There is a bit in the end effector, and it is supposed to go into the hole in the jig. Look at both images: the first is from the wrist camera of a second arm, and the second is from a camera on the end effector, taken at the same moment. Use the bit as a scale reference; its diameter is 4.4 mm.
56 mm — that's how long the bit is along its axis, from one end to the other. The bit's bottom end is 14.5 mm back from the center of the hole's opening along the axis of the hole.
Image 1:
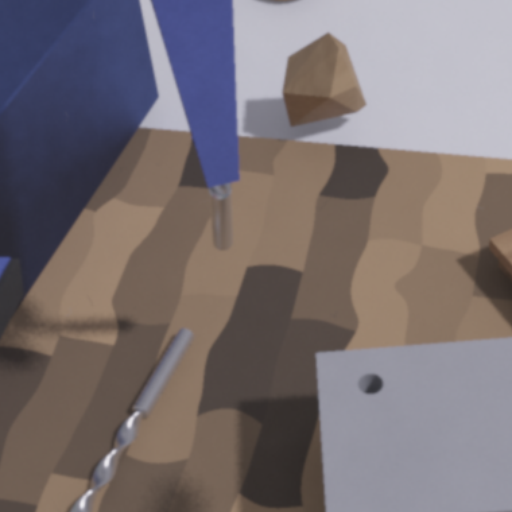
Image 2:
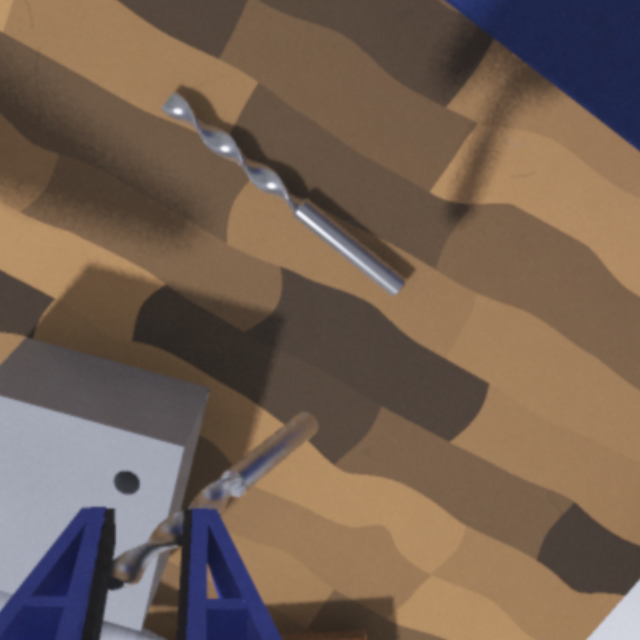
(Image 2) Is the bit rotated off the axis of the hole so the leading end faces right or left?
Right

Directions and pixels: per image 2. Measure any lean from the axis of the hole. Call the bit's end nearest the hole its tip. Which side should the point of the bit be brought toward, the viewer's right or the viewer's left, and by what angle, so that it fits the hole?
The viewer's left, 20°

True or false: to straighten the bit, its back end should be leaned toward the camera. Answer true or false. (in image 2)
true

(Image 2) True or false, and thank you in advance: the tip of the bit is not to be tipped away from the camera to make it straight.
False

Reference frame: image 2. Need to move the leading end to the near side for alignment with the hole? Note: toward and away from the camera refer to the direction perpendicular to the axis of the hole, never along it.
No

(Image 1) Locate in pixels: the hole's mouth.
(370, 383)

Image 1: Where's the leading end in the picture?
(222, 242)

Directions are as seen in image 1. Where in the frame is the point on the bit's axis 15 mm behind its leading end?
(221, 211)

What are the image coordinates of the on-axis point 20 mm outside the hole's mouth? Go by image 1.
(368, 320)

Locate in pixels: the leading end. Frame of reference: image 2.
(307, 423)

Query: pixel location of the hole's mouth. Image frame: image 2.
(126, 482)

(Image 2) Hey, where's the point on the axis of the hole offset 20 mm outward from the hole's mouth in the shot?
(100, 533)

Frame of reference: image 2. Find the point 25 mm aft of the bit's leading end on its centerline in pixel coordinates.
(233, 483)

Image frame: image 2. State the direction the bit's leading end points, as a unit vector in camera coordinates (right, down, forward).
[0.52, -0.41, 0.75]

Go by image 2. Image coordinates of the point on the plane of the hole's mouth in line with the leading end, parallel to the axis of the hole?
(314, 390)

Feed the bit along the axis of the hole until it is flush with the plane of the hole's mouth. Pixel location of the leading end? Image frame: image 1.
(230, 287)

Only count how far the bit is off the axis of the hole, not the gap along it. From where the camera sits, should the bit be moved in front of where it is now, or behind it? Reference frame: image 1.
in front

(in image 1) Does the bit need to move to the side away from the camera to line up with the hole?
No
